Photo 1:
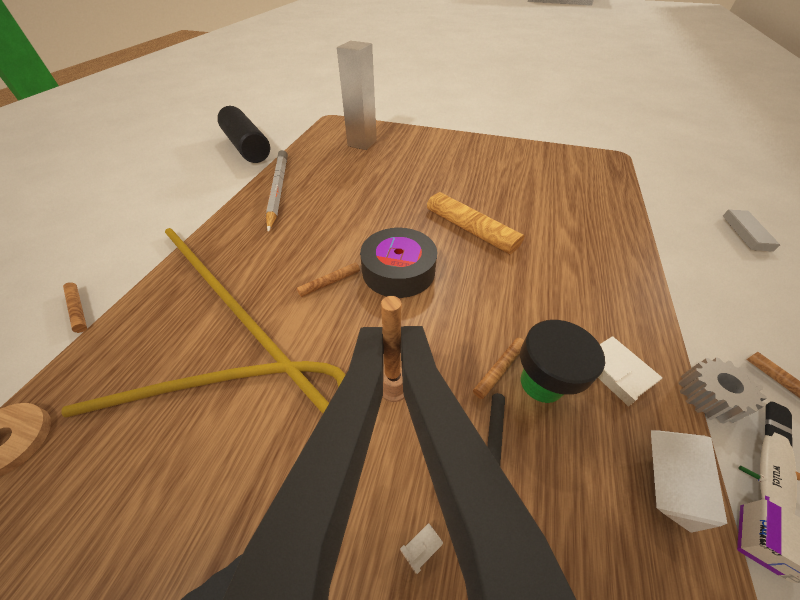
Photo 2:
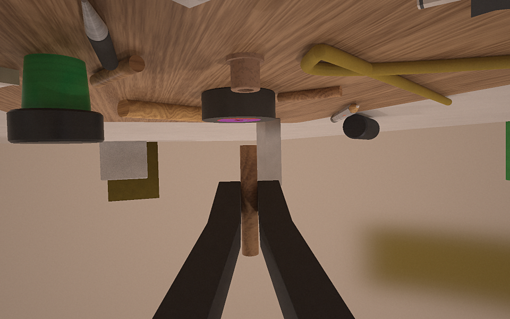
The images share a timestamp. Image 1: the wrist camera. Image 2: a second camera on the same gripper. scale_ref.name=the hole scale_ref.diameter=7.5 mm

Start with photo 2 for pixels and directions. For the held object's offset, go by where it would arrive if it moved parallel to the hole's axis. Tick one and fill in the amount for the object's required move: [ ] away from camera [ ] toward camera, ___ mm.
Away from camera, 12 mm
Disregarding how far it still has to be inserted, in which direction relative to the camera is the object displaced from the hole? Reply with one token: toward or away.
toward
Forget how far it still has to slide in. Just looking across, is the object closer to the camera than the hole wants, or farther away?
closer
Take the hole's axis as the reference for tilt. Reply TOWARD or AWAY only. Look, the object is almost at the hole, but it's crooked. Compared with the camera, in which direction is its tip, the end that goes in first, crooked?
TOWARD
